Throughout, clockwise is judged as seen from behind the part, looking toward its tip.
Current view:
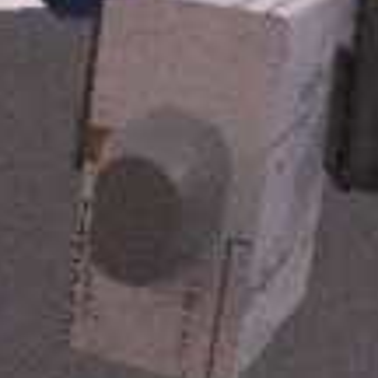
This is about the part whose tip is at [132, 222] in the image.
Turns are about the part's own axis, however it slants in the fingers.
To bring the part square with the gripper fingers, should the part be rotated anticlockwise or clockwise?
Clockwise
